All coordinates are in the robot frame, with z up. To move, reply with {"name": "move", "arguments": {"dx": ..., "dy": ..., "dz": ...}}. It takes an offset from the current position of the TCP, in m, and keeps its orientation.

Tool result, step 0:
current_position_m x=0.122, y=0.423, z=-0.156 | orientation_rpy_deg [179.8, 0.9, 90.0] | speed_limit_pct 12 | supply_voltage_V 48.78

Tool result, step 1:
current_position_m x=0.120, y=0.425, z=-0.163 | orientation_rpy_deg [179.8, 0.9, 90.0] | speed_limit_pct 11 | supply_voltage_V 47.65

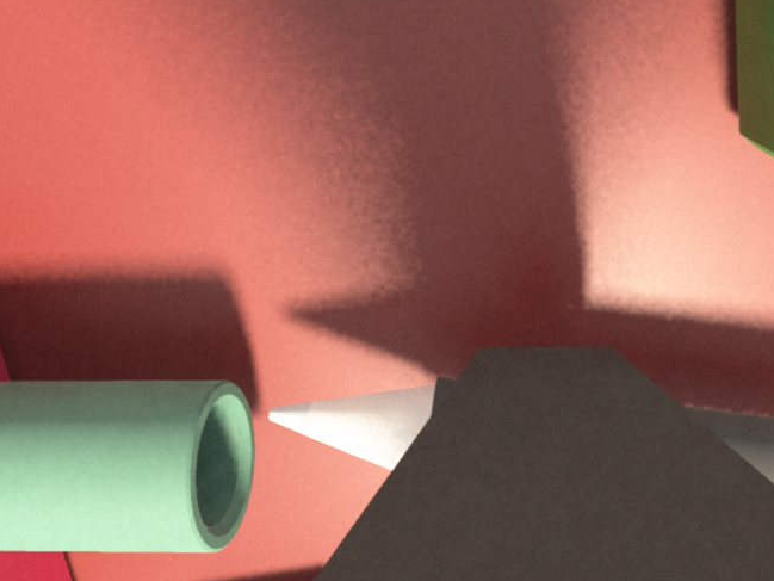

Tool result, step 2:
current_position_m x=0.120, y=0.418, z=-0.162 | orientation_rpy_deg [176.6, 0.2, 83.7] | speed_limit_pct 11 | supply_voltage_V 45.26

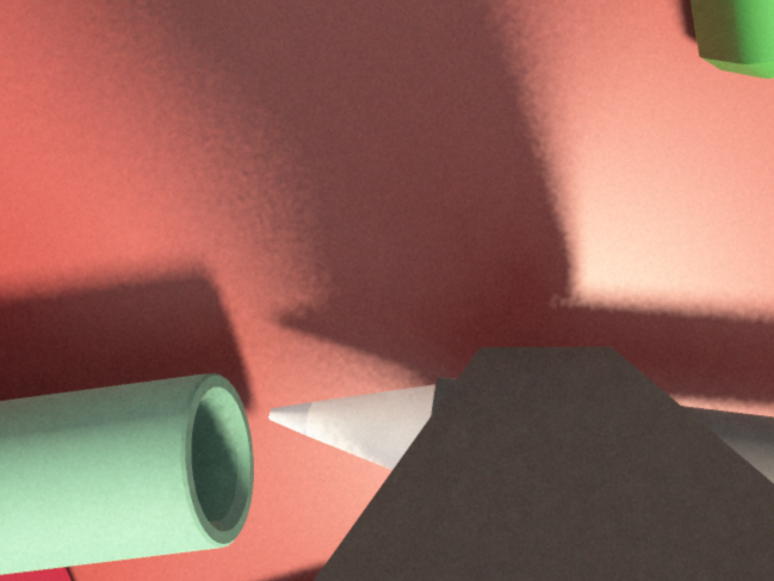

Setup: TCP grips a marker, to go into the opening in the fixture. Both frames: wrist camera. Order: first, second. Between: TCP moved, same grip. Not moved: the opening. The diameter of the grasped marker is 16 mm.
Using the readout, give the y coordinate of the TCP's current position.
0.418
